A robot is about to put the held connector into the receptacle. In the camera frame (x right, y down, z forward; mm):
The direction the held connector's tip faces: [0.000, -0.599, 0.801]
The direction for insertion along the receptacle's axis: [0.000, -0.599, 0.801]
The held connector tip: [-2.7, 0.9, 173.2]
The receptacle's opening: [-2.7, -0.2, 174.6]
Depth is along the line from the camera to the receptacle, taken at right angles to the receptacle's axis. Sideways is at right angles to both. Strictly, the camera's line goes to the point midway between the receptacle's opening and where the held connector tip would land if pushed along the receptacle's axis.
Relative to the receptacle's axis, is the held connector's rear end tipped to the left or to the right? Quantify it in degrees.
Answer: 0.0°
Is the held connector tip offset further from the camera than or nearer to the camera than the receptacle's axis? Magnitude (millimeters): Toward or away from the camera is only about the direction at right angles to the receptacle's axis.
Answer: 0.0 mm
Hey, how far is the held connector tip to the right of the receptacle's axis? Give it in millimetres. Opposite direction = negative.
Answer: 0.0
